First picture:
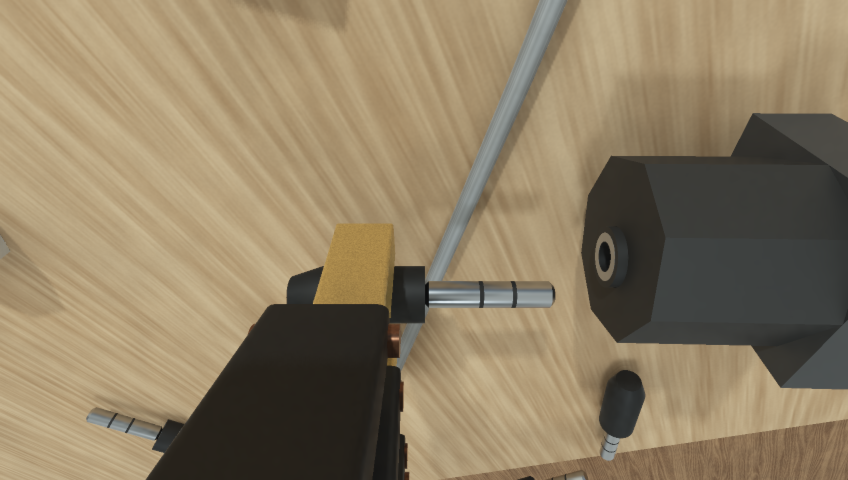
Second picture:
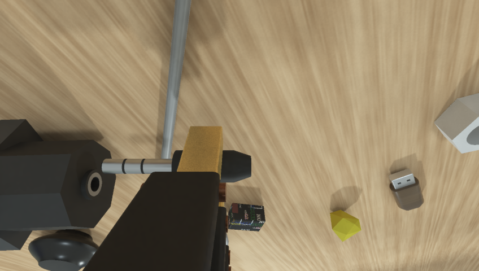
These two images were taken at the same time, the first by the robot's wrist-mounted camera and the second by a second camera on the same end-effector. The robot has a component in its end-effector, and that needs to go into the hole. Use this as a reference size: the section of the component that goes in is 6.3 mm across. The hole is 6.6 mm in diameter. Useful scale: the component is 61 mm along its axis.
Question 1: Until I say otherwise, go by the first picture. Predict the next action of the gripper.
Shift the component 8.6 mm up in the image and 8.5 mm closer to the camera. Then push it straight in.
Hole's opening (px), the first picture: (604, 256)
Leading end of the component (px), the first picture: (552, 294)
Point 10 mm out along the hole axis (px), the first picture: (557, 256)
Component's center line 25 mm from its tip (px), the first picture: (446, 294)
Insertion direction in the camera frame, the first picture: [1.00, 0.01, -0.03]
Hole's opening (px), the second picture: (95, 184)
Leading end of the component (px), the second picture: (104, 166)
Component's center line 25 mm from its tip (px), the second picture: (164, 166)
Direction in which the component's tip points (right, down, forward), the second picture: [-1.00, 0.00, 0.00]
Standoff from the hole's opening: 8.9 mm
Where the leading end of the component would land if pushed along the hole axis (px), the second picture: (82, 166)
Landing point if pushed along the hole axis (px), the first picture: (590, 295)
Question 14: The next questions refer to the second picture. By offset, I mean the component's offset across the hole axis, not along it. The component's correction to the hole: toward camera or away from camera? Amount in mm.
Away from camera, 9.5 mm.
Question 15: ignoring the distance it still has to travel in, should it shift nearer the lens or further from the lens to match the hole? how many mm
further from the lens, 9.5 mm
